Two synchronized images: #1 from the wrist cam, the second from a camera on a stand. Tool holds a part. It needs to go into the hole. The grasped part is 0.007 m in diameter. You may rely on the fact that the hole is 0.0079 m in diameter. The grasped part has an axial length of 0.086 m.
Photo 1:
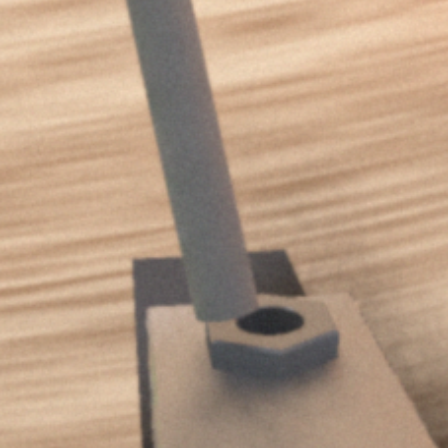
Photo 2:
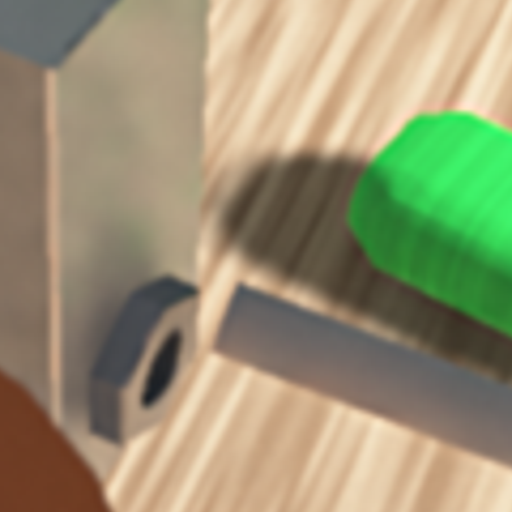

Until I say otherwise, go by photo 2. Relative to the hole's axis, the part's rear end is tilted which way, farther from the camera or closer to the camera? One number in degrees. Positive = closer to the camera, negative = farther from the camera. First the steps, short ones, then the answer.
If it were straight, the part would be seen about 73° from end-on
It's seen about 86° from end-on
Its rear end leans 86 - 73 = 13° farther from the camera, so its tip points closer to the camera
=> -13

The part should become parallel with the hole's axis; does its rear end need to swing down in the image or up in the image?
Down
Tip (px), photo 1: (227, 311)
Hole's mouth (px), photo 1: (270, 320)
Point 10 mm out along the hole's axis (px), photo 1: (269, 241)
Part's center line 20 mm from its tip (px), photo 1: (189, 140)
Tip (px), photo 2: (225, 316)
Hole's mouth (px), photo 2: (163, 368)
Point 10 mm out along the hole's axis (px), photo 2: (260, 410)
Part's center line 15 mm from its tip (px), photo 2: (377, 376)
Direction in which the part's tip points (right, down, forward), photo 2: [-0.93, -0.36, 0.05]
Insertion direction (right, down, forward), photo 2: [-0.89, -0.37, 0.28]
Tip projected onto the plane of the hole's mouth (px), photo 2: (192, 303)
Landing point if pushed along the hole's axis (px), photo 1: (227, 338)
